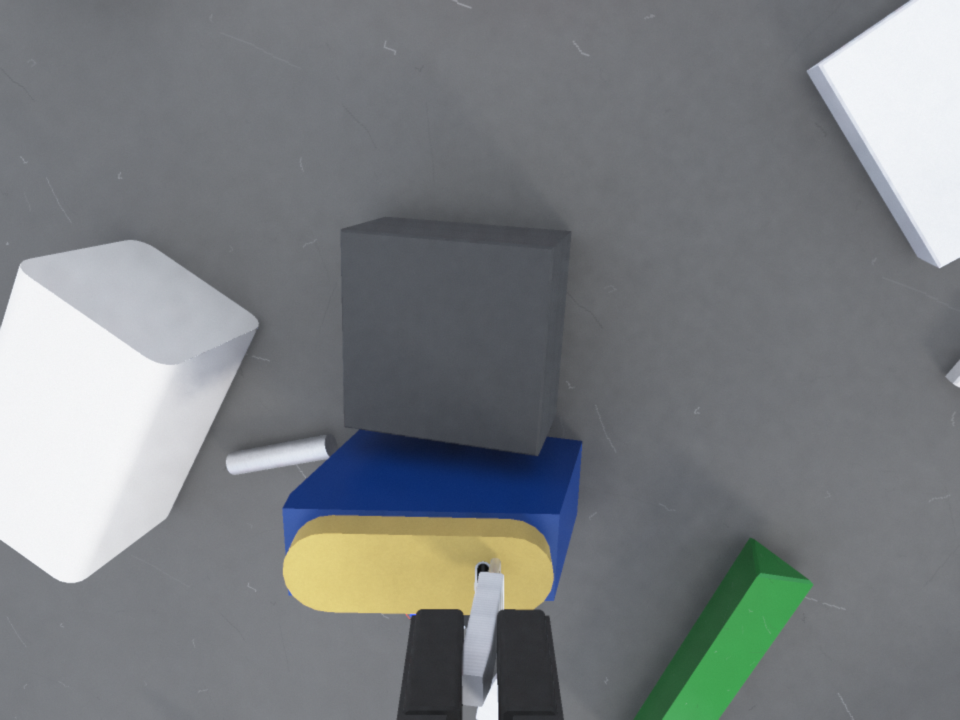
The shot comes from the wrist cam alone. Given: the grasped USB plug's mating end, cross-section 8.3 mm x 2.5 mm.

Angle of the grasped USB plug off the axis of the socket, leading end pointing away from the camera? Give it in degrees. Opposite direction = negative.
-5

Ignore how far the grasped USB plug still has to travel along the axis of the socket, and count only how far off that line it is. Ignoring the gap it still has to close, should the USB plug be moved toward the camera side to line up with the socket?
No

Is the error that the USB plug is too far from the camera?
No
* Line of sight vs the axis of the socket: 34°
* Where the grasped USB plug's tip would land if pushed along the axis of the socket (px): (495, 570)

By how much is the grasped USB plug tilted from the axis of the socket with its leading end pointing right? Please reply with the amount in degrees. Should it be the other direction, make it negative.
8

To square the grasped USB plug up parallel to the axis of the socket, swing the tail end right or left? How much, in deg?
8° right
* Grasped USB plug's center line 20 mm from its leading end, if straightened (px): (497, 626)

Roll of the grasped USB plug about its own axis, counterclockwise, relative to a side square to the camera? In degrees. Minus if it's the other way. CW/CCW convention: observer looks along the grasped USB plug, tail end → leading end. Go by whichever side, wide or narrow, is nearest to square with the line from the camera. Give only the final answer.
9
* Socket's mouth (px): (482, 578)
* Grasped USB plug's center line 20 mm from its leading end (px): (484, 631)
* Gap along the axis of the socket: 0.6 mm
